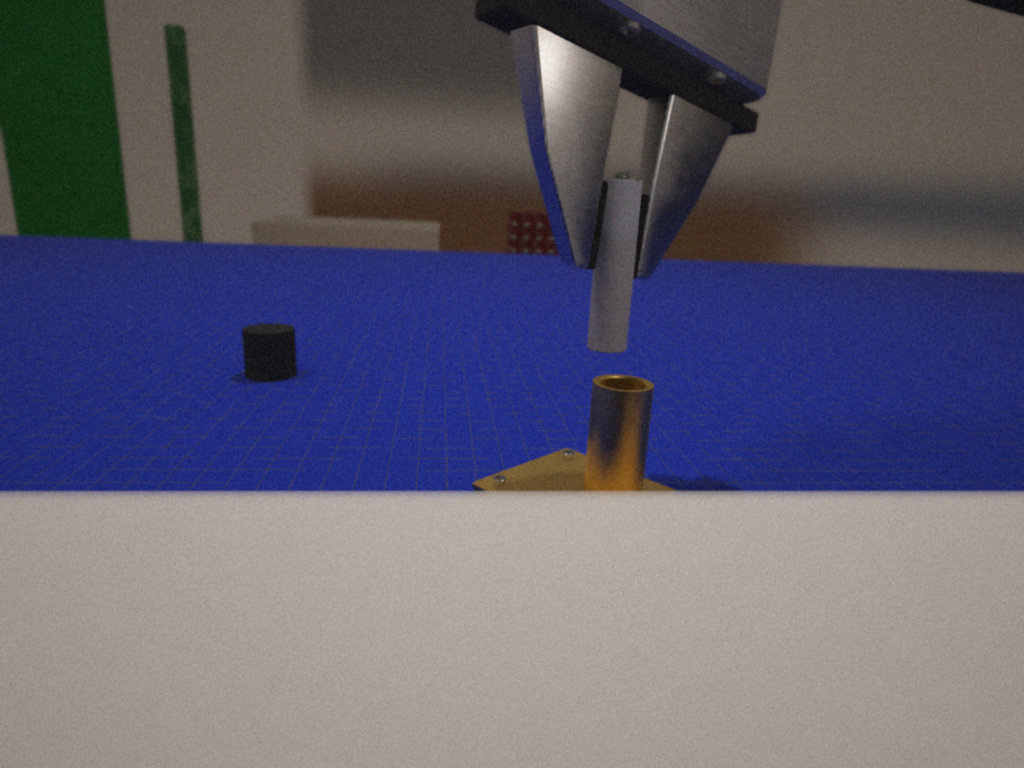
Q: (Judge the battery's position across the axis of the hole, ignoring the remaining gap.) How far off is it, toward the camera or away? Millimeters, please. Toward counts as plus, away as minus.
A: -5 mm

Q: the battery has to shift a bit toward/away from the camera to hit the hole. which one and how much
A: toward, 5 mm

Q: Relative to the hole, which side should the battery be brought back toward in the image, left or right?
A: Right

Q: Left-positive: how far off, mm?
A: 5 mm

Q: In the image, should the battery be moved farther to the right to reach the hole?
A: Yes
